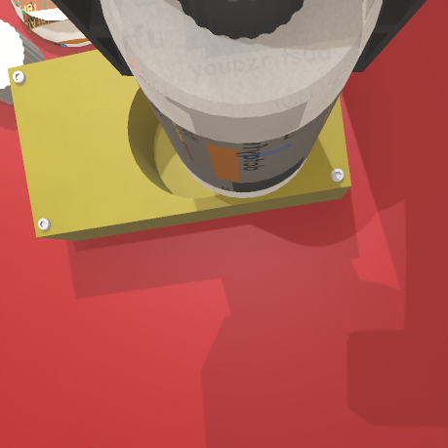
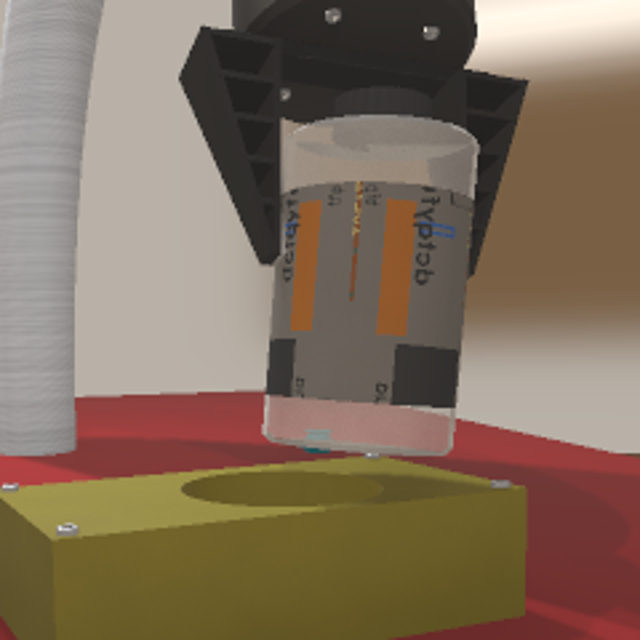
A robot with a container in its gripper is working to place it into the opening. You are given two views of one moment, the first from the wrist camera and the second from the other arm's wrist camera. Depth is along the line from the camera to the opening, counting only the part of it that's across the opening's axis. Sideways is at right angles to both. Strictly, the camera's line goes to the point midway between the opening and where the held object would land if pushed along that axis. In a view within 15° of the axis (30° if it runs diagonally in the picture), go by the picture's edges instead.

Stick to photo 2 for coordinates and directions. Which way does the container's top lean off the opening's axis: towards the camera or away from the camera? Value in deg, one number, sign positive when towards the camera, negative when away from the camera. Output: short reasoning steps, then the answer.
If it were straight, the container would be seen about 82° from end-on
It's seen about 87° from end-on
Its top leans 87 - 82 = 5° away from the camera, so its bottom points towards the camera
Answer: -5

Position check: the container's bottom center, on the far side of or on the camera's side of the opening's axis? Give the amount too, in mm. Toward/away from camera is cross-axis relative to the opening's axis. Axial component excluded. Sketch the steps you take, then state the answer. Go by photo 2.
Photo 2: bottom at [355, 446], opening at [281, 487]
Photo 1: bottom at [243, 128], opening at [195, 127]
Let g be the gap along the axis, d the offset away from photo 2's camera, and s the offset to the right in photo 2
s ≈ 23.4 mm
In photo 2 it looks 12.8 mm out along the axis: 0.98 g + 0.18 d - 0.01 s = 12.8
In photo 1 it looks 15.8 mm across the axis (right is positive): 0.85 d + 0.52 s = 15.8
Solving: g = 12.5 mm, d = 4.3 mm
Answer: Far side, 4.3 mm

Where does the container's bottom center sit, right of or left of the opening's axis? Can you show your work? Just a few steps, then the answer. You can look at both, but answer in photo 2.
Bottom at [355, 446], opening at [281, 487]
Gap along the axis ≈ 12.4 mm
Pushed straight in, it lands at [355, 485]
Its miss has a component of 74.2 px right
Scale that way ≈ 3.17 px/mm
Offset = 74.2 / 3.17 = 23.4 mm
Answer: Right
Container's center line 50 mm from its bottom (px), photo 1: [242, 73]
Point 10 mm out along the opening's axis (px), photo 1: [190, 120]
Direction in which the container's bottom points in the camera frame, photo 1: [0.00, -0.03, 1.00]
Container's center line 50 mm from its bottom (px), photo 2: [367, 289]
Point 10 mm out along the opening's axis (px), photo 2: [280, 456]
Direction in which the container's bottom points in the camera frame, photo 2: [-0.07, 1.00, 0.05]
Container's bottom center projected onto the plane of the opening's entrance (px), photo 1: [246, 136]
